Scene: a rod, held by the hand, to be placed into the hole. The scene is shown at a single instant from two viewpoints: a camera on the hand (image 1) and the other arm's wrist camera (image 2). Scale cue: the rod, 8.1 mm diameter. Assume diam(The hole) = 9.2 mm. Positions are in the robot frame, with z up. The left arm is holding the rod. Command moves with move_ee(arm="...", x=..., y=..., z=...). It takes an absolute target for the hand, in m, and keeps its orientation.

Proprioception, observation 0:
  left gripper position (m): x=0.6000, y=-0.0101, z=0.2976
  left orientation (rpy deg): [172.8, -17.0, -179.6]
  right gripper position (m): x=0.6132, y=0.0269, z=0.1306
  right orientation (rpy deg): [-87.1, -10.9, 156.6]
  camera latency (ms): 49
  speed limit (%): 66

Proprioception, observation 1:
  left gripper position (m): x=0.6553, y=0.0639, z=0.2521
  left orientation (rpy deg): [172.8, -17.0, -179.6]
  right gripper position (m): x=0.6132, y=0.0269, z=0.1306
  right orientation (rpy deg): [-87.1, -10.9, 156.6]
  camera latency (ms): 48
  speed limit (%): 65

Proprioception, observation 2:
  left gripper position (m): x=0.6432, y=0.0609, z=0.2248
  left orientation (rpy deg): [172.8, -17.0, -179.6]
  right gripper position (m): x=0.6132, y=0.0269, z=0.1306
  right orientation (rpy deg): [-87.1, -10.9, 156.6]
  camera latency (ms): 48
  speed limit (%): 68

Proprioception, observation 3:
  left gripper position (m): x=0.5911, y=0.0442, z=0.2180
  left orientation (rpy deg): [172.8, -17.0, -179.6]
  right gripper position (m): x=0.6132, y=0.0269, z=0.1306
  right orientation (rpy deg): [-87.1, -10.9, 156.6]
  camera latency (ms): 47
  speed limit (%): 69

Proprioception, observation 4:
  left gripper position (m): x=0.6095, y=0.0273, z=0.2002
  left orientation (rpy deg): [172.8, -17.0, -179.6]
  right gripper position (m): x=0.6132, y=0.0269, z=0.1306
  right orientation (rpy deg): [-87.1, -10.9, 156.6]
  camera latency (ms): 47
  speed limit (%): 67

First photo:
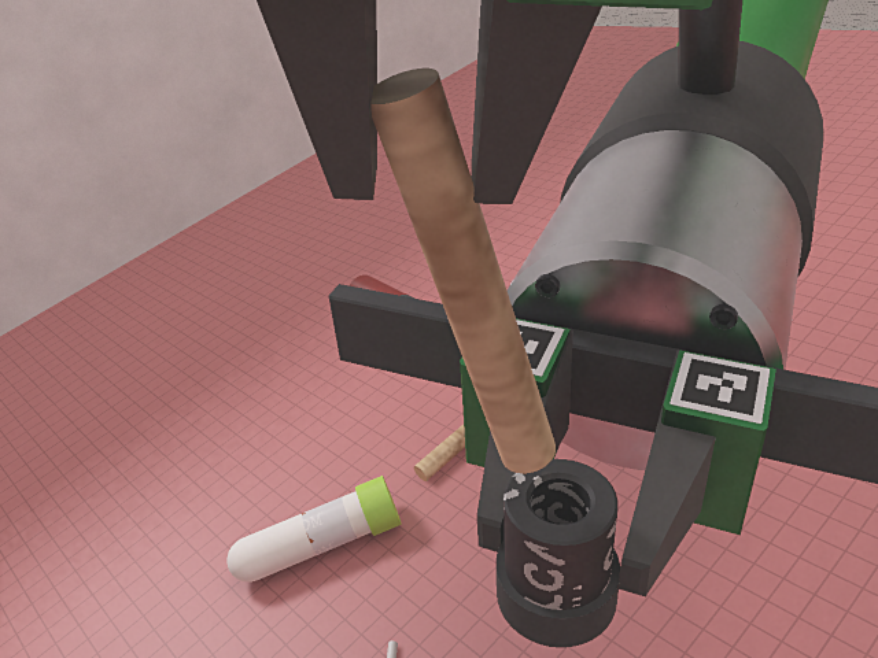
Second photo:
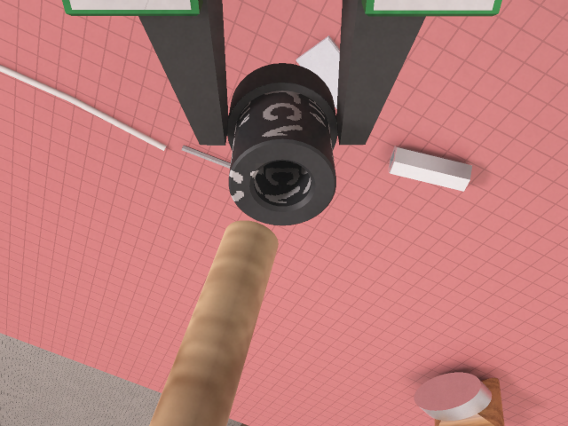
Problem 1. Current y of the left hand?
0.0273 m
